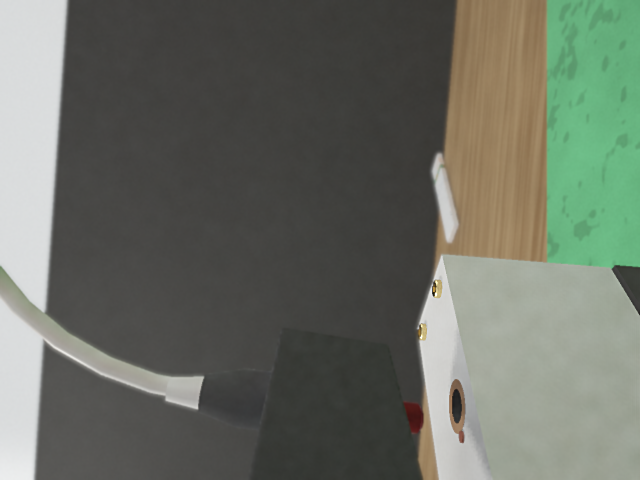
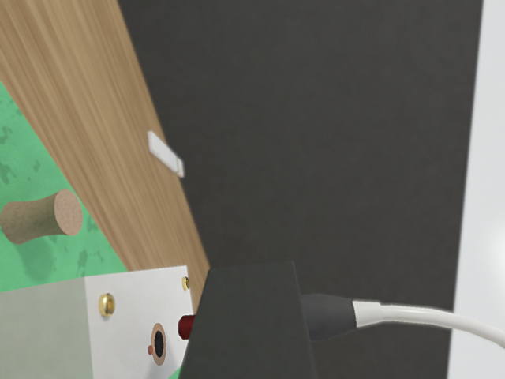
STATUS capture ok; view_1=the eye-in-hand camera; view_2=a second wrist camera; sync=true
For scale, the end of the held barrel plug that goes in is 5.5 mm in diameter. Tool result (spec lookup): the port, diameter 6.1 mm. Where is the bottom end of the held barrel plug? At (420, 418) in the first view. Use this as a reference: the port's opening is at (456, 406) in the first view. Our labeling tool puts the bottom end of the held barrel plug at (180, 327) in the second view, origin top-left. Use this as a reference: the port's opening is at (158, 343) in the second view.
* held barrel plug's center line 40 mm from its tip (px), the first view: (204, 393)
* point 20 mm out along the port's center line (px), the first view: (348, 397)
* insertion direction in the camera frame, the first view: [1.00, 0.08, 0.01]
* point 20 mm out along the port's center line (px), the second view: (240, 330)
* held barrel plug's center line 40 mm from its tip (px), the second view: (351, 314)
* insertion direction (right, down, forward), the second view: [-0.98, 0.19, 0.07]
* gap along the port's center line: 6.2 mm
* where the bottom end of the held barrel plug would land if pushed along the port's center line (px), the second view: (155, 332)
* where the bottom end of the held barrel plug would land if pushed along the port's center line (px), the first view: (453, 421)
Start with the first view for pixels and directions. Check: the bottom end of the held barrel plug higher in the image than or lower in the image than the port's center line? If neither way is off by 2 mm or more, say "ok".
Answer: lower
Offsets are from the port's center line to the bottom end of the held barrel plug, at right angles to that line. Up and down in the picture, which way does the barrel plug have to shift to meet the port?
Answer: Up
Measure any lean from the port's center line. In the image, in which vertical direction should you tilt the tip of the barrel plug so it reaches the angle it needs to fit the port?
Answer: Up
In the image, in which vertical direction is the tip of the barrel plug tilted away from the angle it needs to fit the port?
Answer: Down
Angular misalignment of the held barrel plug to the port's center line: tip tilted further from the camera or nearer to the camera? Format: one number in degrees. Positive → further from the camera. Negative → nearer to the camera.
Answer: 4
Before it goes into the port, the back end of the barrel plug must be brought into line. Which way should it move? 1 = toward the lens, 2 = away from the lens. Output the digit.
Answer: 2
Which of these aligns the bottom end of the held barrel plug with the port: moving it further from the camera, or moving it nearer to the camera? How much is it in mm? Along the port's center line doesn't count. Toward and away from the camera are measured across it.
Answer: nearer, 1.9 mm
